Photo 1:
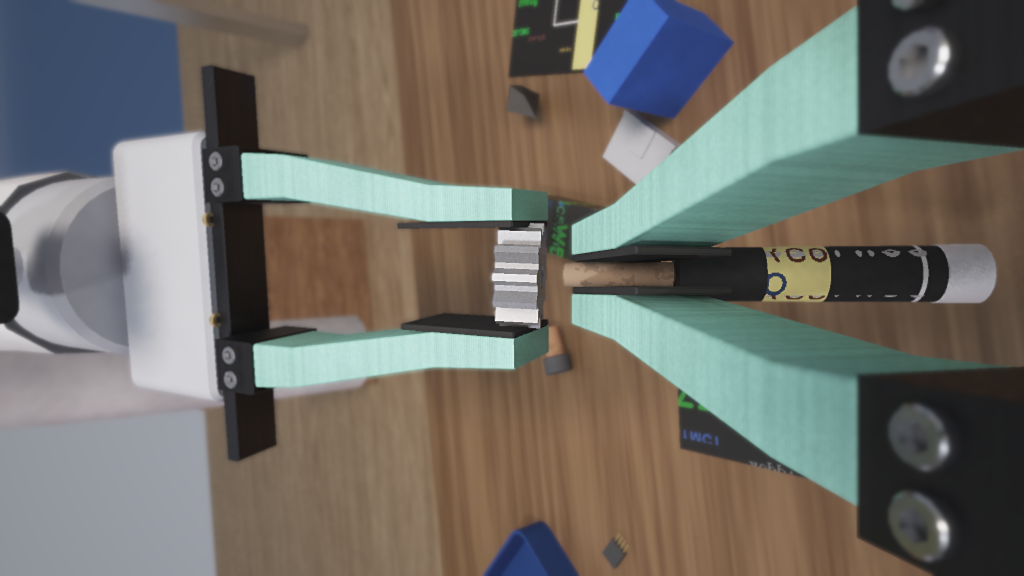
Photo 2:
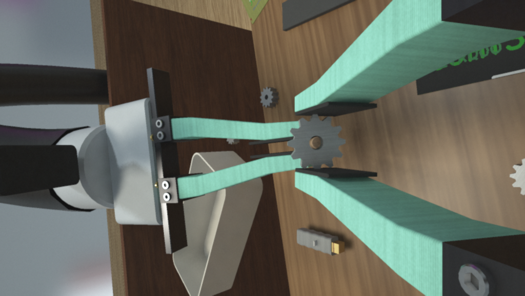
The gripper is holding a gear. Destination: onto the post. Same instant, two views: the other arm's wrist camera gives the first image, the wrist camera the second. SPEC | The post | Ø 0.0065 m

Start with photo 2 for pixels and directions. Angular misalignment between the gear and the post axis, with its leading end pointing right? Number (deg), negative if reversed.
0

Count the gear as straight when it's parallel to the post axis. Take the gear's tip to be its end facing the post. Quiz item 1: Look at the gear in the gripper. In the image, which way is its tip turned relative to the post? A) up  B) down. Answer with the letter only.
A

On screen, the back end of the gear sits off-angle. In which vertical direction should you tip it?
Up
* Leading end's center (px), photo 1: (542,276)
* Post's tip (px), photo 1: (563,274)
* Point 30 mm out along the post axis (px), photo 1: (453,275)
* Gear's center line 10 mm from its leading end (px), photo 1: (504,274)
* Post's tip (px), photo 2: (317,142)
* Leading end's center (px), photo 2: (314,142)
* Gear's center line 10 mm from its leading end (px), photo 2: (316,142)
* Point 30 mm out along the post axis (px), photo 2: (325,141)
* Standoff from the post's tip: 5.5 mm
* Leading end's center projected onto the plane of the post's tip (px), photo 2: (313,142)
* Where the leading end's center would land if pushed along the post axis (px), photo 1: (563,276)
